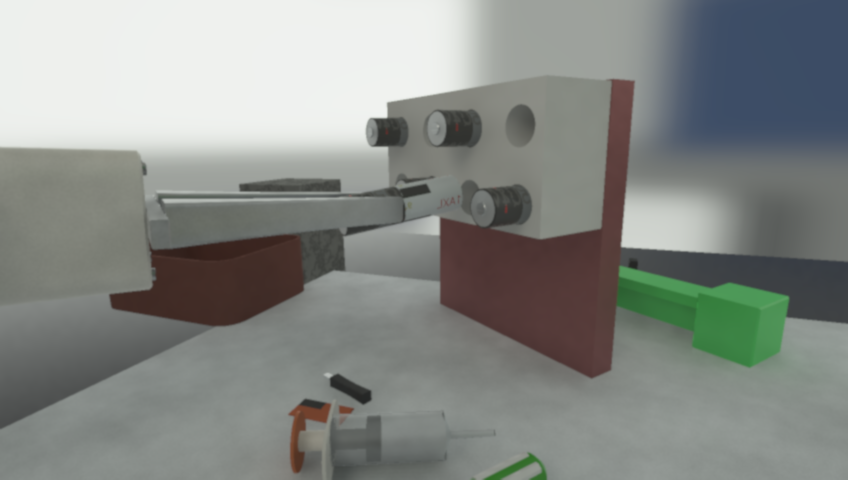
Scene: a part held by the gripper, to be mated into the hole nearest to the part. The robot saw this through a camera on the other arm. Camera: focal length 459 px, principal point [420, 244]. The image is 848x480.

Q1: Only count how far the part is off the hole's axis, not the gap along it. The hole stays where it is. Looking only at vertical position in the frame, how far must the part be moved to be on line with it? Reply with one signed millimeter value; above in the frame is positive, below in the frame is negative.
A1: -4 mm

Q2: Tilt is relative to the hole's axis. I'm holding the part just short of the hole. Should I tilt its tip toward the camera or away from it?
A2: Away from the camera.

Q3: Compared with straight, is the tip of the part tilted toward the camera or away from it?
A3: The tip is tilted 7° toward the camera.

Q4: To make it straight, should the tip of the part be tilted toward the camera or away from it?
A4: The tip should be tilted 7° away from the camera.

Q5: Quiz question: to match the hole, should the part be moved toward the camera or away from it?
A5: Away from it

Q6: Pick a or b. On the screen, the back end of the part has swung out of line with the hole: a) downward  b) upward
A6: a
